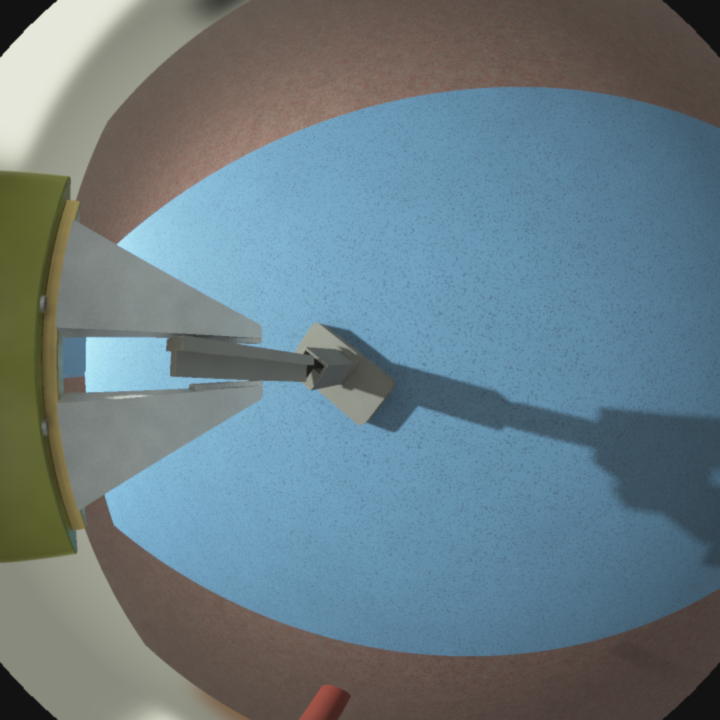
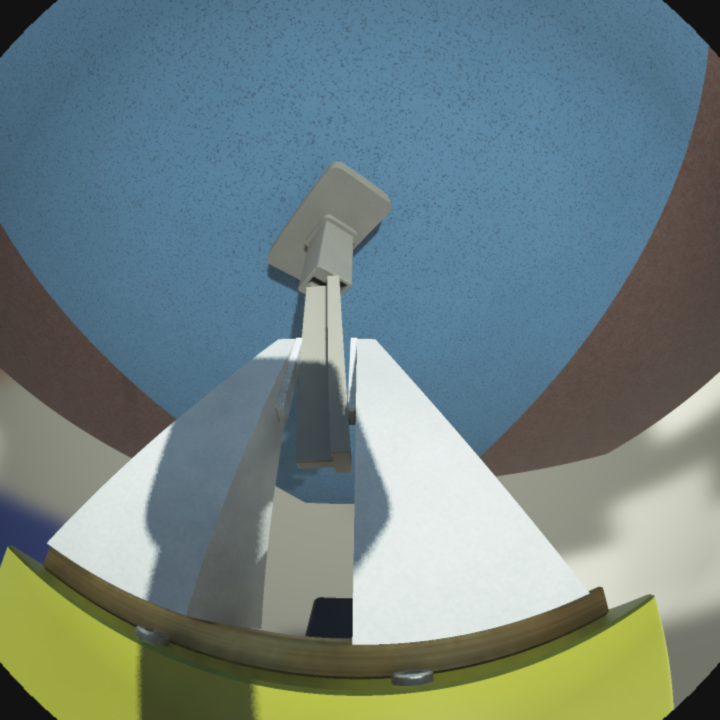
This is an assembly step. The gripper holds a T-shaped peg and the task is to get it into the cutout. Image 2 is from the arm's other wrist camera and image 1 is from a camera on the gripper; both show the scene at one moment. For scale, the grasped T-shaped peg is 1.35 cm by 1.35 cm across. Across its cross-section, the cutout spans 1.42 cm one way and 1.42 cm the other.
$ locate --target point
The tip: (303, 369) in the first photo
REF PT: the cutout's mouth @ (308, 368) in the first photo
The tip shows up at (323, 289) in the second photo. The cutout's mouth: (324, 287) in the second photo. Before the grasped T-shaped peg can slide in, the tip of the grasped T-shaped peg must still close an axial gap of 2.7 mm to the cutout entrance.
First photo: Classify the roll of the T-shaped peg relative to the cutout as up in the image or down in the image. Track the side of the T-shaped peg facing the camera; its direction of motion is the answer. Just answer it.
up
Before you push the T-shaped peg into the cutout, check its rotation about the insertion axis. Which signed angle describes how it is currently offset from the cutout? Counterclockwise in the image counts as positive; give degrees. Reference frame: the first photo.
+37.9°
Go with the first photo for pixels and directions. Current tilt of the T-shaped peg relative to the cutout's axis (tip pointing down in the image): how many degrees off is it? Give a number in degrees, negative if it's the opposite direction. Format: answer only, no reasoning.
5.4
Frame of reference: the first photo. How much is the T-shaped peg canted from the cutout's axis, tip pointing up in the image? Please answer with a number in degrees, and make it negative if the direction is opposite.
-5.4
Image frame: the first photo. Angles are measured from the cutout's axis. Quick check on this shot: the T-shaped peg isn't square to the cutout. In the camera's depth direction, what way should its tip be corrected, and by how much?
Away from the camera, 7.4°
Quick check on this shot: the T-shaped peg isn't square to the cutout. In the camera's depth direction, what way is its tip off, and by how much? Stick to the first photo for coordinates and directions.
Toward the camera, 7.4°
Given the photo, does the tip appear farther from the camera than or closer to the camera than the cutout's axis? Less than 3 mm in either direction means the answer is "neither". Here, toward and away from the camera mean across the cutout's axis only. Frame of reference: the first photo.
neither
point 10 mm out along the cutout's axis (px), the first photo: (298, 369)
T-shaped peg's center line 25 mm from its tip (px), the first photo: (270, 366)
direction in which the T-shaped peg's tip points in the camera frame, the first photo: [0.46, 0.08, 0.89]
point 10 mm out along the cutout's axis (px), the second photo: (322, 303)
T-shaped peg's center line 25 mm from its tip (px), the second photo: (322, 329)
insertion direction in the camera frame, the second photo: [0.00, -0.82, 0.57]
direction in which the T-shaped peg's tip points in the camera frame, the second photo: [-0.09, -0.74, 0.67]
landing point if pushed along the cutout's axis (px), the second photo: (324, 285)
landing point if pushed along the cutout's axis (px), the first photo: (306, 368)
